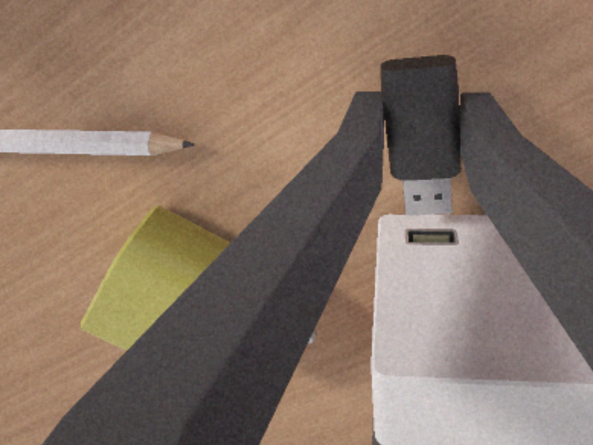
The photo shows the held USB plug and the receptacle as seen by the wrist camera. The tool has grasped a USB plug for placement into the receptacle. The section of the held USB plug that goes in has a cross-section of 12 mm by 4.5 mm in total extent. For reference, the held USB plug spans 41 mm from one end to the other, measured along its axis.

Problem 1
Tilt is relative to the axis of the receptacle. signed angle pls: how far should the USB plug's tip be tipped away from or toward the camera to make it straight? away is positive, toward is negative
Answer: -2°
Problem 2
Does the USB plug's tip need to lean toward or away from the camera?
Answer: It needs to lean toward the camera.
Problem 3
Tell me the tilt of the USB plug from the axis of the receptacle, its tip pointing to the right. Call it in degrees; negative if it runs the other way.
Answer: 4
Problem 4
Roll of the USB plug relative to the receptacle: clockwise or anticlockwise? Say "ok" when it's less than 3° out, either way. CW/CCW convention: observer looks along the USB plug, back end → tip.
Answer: ok
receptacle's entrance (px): (431, 236)
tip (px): (428, 209)
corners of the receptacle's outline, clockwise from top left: (407, 230), (453, 231), (455, 243), (408, 242)
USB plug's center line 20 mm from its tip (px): (423, 144)
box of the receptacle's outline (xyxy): [407, 230, 455, 243]
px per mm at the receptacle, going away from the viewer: 2.5
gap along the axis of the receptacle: 8.4 mm
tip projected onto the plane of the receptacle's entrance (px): (428, 235)
